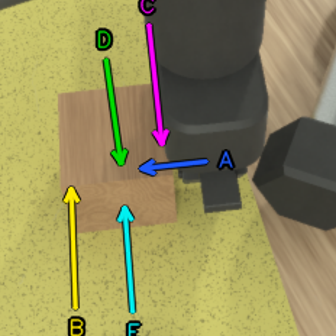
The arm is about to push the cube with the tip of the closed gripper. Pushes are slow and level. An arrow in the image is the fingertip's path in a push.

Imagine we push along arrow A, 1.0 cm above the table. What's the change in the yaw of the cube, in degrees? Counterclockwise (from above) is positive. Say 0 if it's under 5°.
0
